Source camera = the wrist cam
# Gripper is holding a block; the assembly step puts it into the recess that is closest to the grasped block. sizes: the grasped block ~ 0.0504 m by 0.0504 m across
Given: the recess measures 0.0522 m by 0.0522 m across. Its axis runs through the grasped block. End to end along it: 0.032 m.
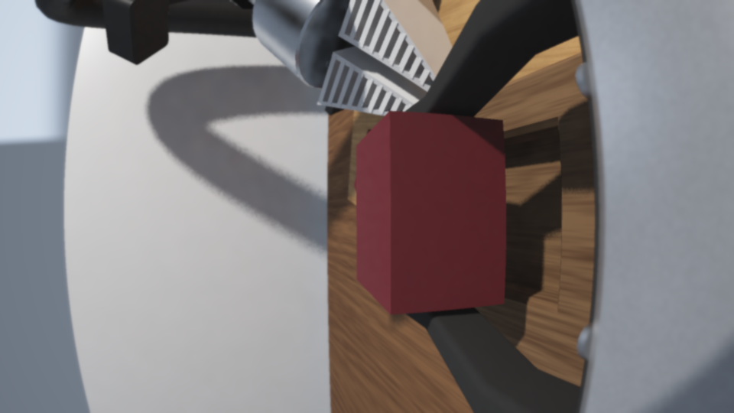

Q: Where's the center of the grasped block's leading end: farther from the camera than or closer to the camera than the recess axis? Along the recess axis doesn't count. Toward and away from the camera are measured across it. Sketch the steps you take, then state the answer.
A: Leading end at [466, 212], recess at [501, 214]
Gap along the axis ≈ 12.3 mm
Pushed straight in, it lands at [495, 211]
Its miss has a component of 6.1 px farther from the camera
Scale that way ≈ 1.79 px/mm
Offset = 6.1 / 1.79 = 3.4 mm
So: farther
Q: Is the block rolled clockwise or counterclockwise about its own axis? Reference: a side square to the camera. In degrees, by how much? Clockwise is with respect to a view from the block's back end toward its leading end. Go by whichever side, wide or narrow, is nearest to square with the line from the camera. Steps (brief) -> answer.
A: Across its leading end, its midline runs from [464, 136] to [465, 287]
Square to the camera, that would run from [464, 136] to [465, 287]
So it's rolled about 0°
So: 0°
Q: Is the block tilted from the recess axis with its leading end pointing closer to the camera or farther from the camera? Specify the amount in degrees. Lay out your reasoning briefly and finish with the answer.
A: Leading end at [466, 212]
30 mm back along its center line: [377, 212]
If it were straight, that would be at [381, 212]
The difference has a component of 4.8 px farther from the camera
At about 1.17 px/mm, that's 4.8 / 1.17 = 4.1 mm
Its back end leans asin(4.1 / 30) = 8° that way, so its leading end points closer to the camera
So: closer, 8°
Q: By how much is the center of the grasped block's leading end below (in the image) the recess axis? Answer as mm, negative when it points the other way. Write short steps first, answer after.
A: Leading end at [466, 212], recess at [501, 214]
Gap along the axis ≈ 12.3 mm
Pushed straight in, it lands at [495, 211]
Its miss has a component of 2.6 px up in the image
Scale that way ≈ 2.92 px/mm
Offset = 2.6 / 2.92 = 0.9 mm
So: -0.9
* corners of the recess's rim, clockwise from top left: [459, 148], [553, 124], [553, 305], [459, 278]
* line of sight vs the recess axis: 51°
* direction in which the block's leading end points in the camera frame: [0.98, 0.00, 0.19]
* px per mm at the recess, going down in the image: 3.0
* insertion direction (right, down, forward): [0.95, 0.00, 0.32]
